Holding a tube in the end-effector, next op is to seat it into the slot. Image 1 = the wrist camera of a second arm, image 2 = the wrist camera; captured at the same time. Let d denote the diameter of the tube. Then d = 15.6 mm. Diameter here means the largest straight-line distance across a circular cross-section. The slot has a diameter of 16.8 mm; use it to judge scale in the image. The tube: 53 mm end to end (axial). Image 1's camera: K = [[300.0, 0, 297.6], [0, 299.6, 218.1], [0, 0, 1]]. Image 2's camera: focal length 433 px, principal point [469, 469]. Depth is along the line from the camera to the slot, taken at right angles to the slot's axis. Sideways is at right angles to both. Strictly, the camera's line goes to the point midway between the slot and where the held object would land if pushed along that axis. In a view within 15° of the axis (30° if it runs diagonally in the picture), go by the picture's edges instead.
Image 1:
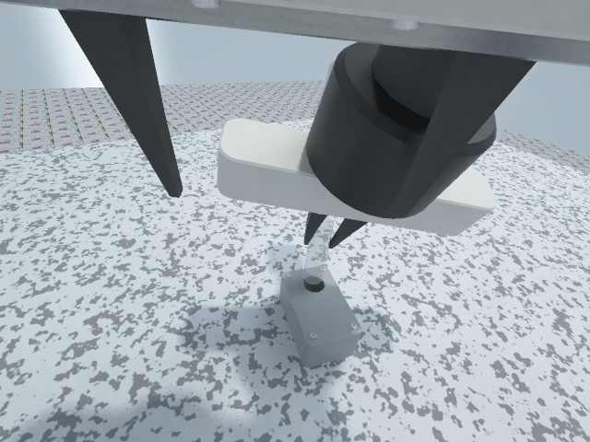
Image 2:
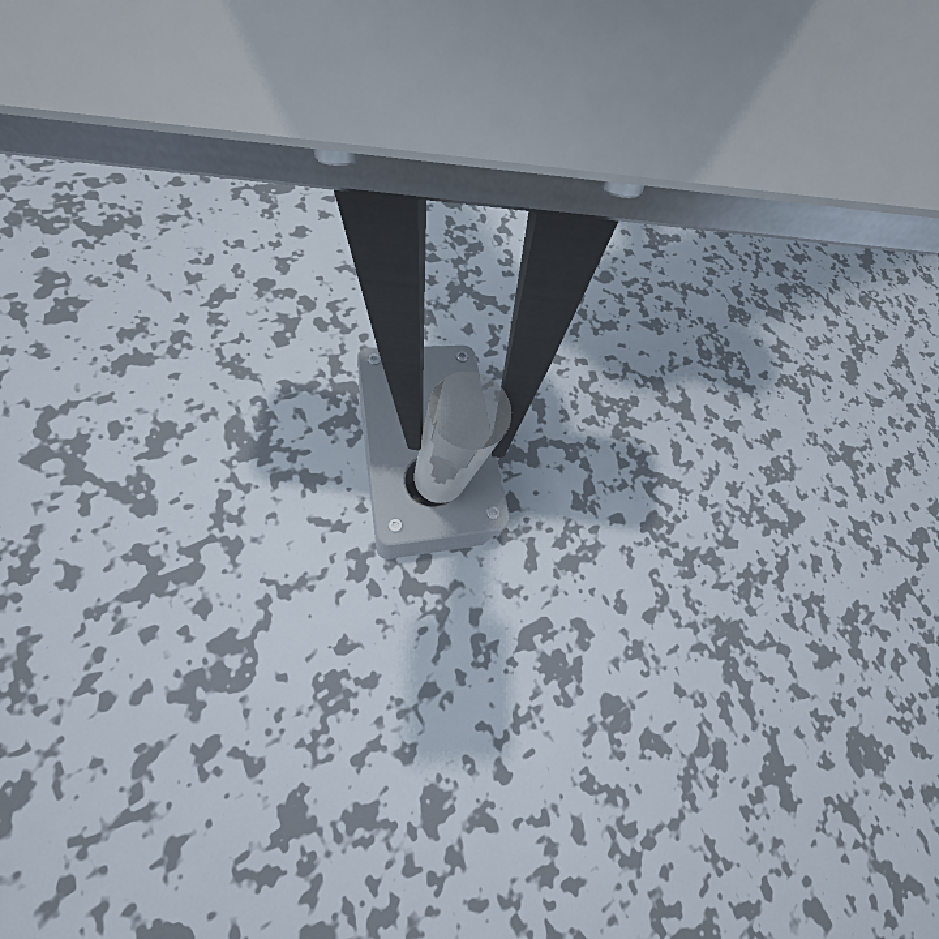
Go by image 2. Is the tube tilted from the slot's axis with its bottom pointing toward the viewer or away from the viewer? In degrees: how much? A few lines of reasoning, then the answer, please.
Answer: If it were straight, the tube would be seen about 20° from end-on
It's seen about 15° from end-on
Its rear end leans 20 - 15 = 5° toward the viewer, so its bottom points away from the viewer
Answer: 5 degrees away
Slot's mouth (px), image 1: [314, 283]
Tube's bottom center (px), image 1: [312, 278]
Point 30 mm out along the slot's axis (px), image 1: [319, 255]
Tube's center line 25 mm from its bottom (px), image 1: [317, 252]
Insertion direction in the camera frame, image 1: [-0.10, 0.82, 0.57]
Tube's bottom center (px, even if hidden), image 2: [439, 478]
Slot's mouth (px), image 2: [432, 480]
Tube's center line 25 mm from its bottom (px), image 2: [450, 454]
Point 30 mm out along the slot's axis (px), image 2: [447, 442]
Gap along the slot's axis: 5.2 mm
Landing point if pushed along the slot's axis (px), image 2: [437, 483]
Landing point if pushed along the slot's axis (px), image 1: [311, 282]

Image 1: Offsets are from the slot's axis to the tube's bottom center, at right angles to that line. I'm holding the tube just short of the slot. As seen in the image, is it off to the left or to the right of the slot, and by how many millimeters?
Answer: To the left, 2.0 mm

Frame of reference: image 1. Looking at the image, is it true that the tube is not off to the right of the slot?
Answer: Yes

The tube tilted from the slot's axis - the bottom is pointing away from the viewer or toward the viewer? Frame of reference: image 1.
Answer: Toward

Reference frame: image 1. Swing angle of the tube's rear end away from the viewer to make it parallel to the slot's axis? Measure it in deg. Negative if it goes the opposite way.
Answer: -5
